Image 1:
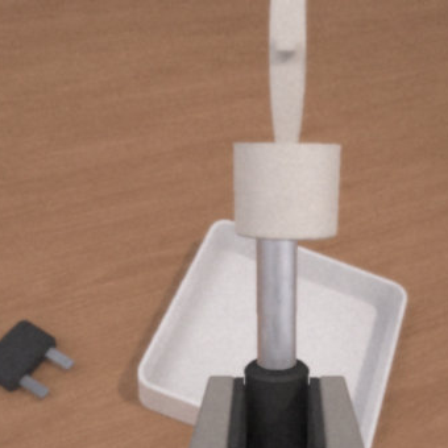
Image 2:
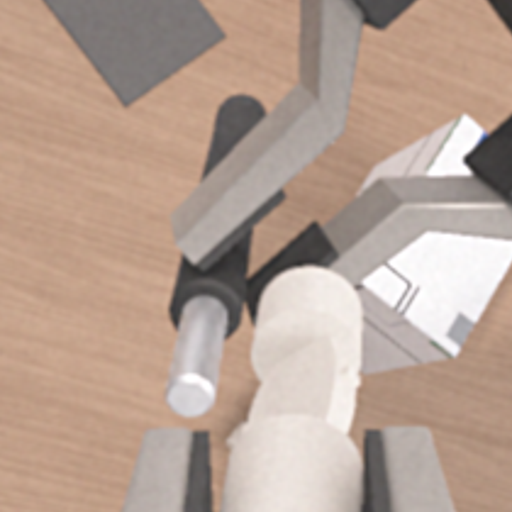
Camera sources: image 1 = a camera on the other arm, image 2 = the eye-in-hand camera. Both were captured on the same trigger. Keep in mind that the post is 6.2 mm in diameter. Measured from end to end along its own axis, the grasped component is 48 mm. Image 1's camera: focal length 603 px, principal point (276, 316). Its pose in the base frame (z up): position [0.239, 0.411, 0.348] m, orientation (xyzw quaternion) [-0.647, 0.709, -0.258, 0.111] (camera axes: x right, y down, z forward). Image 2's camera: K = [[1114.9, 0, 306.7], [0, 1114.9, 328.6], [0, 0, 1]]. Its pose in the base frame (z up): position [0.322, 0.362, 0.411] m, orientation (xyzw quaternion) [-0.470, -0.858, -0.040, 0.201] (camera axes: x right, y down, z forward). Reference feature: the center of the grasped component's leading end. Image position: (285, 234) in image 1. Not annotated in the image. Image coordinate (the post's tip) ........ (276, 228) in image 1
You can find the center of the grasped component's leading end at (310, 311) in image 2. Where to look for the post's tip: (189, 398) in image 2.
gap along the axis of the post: 0.26 cm
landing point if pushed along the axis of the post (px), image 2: (310, 301)

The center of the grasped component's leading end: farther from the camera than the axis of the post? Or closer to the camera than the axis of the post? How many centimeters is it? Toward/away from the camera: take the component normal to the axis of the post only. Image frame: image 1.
closer, 2.00 cm

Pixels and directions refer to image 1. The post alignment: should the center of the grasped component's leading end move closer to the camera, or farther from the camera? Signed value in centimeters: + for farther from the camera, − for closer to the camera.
+2.00
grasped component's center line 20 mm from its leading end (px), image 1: (289, 45)
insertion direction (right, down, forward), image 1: [0.00, 0.95, 0.30]

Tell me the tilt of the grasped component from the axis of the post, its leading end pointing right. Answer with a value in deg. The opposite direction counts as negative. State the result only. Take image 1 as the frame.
-0.9
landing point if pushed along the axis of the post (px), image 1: (285, 256)
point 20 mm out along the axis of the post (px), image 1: (276, 84)
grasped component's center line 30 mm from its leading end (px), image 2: (295, 471)
